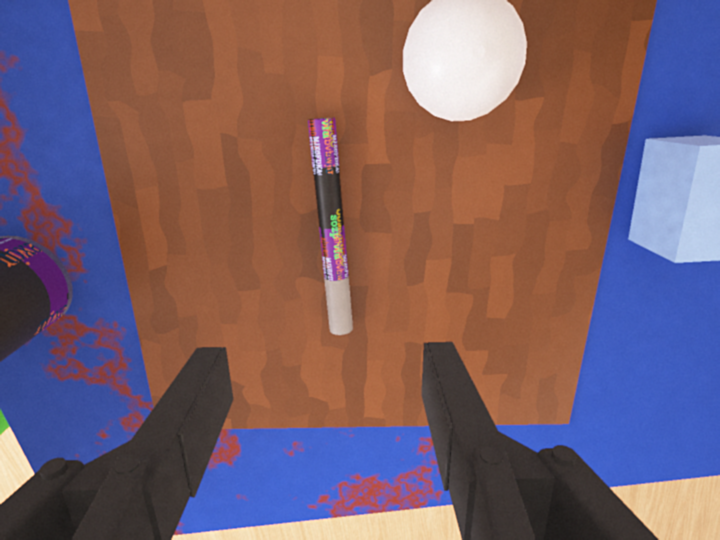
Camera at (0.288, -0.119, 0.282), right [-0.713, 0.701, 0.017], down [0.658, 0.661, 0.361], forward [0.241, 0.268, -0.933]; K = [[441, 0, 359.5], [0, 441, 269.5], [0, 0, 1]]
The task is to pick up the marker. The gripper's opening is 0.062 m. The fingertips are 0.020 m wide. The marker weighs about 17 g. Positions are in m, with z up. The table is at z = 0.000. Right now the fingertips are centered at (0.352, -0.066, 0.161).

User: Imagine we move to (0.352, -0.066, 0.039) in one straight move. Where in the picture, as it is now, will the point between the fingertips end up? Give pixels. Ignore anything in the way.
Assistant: (337, 251)

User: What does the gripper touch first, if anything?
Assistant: Nothing

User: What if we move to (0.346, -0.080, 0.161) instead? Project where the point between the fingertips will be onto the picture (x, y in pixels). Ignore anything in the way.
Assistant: (307, 334)

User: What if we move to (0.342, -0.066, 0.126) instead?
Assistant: (348, 305)
